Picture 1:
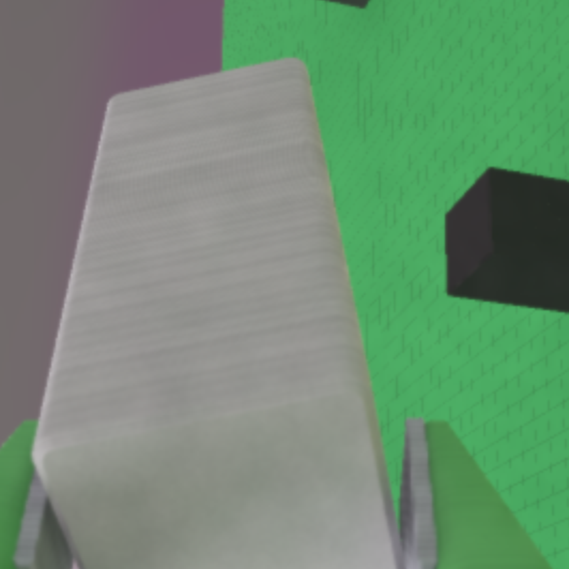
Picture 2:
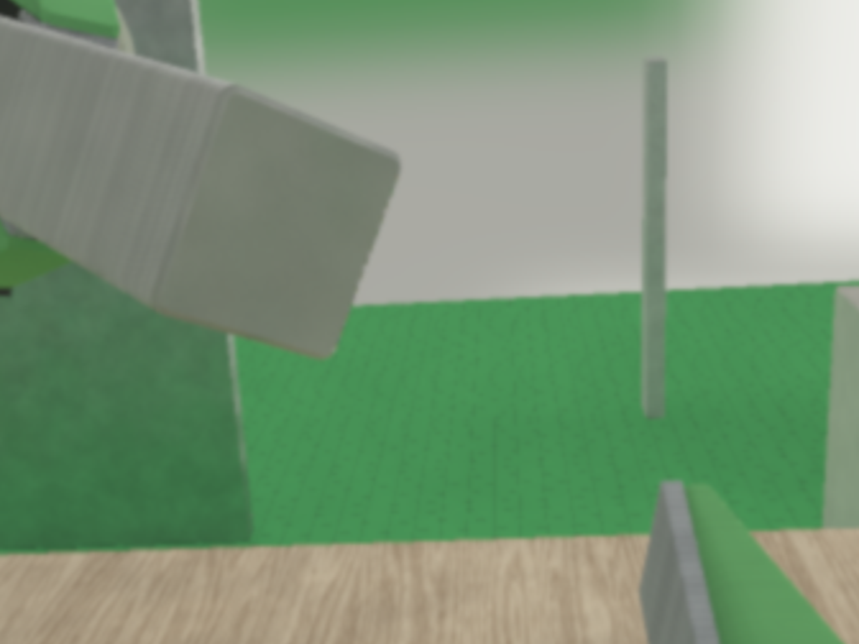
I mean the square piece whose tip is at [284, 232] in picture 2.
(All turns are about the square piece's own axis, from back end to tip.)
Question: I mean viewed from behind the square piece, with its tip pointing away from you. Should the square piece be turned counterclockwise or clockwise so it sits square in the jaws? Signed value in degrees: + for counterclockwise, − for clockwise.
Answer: -11
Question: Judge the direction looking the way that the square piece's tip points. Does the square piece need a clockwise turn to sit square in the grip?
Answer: Yes
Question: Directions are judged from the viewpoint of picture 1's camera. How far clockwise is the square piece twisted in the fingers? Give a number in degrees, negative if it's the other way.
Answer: -11
